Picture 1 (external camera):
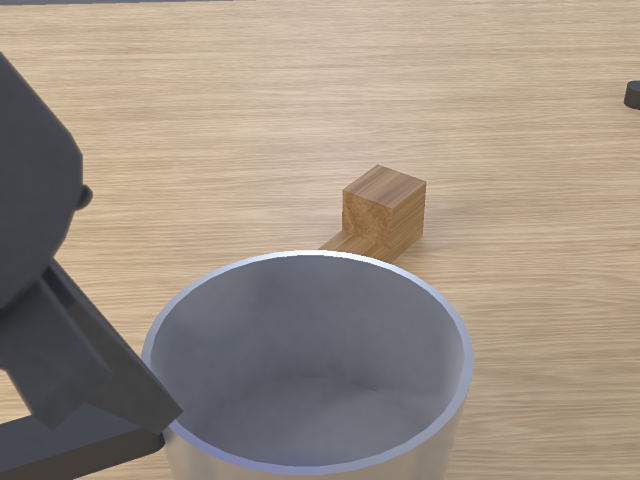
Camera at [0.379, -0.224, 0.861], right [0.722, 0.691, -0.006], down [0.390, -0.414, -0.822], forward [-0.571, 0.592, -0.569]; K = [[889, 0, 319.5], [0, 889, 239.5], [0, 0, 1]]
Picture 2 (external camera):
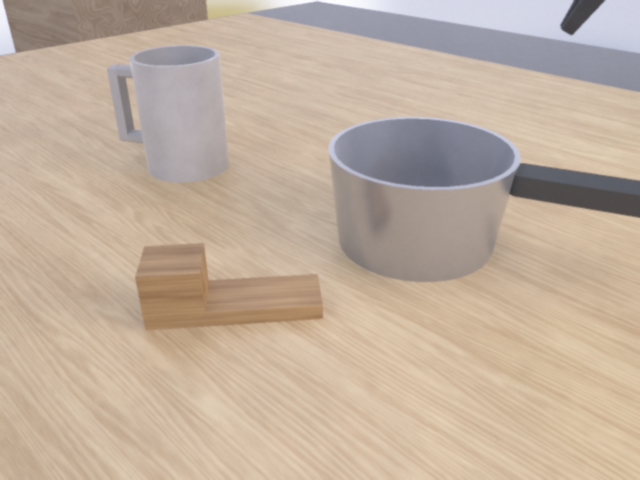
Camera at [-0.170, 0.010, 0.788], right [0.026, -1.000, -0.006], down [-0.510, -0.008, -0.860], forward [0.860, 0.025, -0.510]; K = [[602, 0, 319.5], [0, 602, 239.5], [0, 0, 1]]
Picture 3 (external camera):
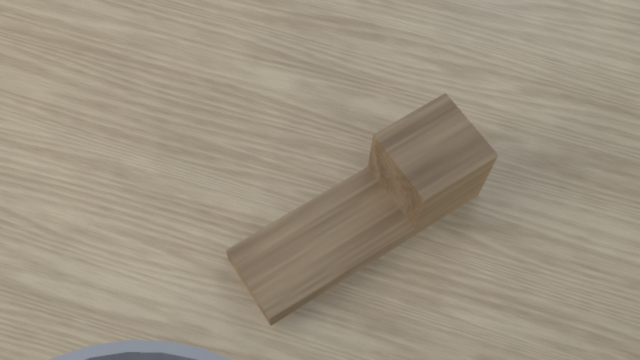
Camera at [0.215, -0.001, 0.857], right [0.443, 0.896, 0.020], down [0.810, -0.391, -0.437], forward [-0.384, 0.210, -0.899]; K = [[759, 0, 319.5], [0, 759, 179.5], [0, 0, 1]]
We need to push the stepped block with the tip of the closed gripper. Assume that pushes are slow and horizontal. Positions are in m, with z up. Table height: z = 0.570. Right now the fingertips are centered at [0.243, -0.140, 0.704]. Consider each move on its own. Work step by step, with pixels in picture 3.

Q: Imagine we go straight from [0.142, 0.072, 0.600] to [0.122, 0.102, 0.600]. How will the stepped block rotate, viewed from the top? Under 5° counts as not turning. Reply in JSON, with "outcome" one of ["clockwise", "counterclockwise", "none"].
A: Center of mass: [391, 193]
Path: [399, 248] to [441, 171]
Looking along the push, its line passes 0.014 m right of the center of mass.
Pushing on the right turns it counterclockwise.
Answer: {"outcome": "counterclockwise"}

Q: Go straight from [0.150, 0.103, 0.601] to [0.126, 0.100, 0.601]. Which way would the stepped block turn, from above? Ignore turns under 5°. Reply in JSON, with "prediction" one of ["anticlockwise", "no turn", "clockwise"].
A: Center of mass: [391, 193]
Path: [482, 231] to [442, 180]
Looking along the push, its line passes 0.013 m right of the center of mass.
Pushing on the right turns it counterclockwise.
Answer: {"prediction": "anticlockwise"}

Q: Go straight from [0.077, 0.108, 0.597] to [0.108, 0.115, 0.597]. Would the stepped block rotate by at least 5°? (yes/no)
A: Center of mass: [391, 193]
Path: [398, 79] to [450, 133]
Looking along the push, its line passes 0.031 m left of the center of mass.
Pushing on the left turns it clockwise.
Answer: yes

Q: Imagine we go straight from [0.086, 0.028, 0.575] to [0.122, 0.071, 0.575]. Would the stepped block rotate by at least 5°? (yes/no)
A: Center of mass: [391, 193]
Path: [231, 197] to [364, 228]
Looking along the push, its line passes 0.014 m right of the center of mass.
Pushing on the right turns it counterclockwise.
Answer: yes
